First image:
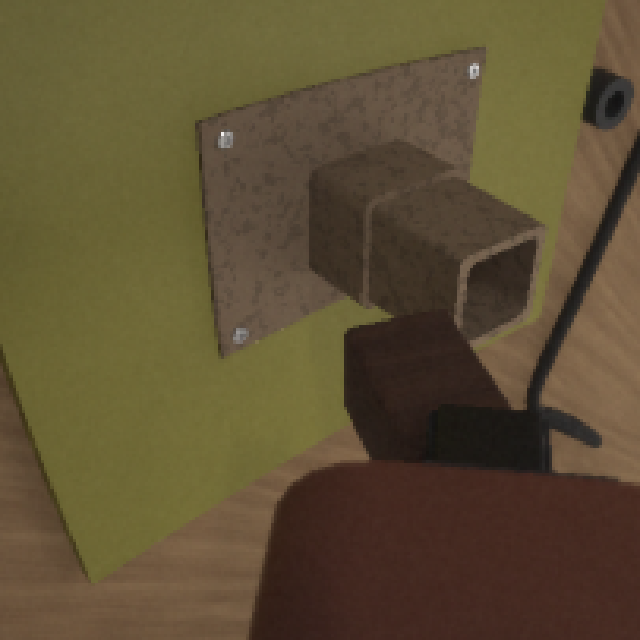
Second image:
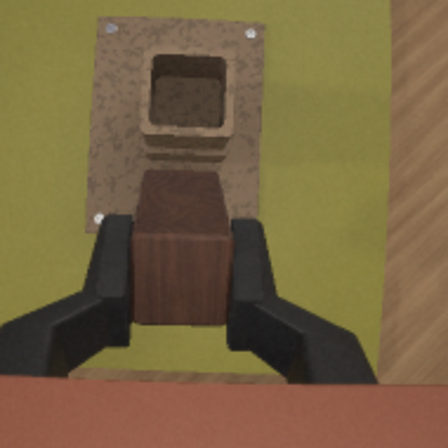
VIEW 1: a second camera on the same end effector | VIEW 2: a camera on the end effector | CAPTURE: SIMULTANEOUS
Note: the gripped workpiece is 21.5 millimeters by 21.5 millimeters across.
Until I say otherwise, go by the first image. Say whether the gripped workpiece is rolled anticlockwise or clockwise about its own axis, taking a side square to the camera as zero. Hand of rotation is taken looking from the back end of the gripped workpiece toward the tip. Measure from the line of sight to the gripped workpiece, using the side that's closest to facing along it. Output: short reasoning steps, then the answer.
Across its tip, its midline runs from [346, 367] to [438, 347]
Square to the camera, that would run from [350, 382] to [436, 333]
So it's rolled about 24° clockwise
Answer: clockwise

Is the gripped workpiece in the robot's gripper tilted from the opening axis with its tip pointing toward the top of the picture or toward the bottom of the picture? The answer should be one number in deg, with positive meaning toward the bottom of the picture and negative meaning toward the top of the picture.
-15

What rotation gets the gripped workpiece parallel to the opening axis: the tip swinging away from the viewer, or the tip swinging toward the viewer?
toward

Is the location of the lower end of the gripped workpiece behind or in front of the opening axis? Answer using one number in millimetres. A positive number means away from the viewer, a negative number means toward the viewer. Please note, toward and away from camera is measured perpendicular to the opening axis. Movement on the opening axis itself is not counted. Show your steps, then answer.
The first image: tip at [393, 357], opening at [498, 291]
The second image: tip at [180, 205], opening at [188, 90]
Let g be the gap along the axis, d the offset away from the first image's camera, and s the offset downward in the first image
s ≈ 24.2 mm
In the first image it looks -10.6 mm out along the axis: 0.86 g + 0.51 d - 0.04 s = -10.6
In the second image it looks -0.8 mm across the axis (right is positive): 0.71 d + 0.71 s = -0.8
Solving: g = 3.8 mm, d = -25.3 mm
Answer: -25.3

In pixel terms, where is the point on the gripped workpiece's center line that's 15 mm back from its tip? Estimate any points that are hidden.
[421, 406]

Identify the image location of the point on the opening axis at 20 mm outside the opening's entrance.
[565, 334]

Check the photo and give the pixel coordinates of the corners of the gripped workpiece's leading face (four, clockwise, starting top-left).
[346, 328], [443, 309], [435, 383], [346, 404]

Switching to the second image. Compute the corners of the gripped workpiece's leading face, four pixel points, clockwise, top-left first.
[146, 171], [216, 173], [212, 237], [145, 235]

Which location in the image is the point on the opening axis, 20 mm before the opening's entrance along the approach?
[188, 73]

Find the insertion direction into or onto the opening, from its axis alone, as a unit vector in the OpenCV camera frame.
[-0.05, -0.11, 0.99]

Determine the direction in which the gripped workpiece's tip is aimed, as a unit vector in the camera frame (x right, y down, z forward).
[-0.05, -0.46, 0.89]

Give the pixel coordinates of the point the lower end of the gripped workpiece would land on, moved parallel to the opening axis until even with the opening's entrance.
[180, 205]

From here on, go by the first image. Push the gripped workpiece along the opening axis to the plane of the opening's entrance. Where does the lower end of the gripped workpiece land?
[381, 348]
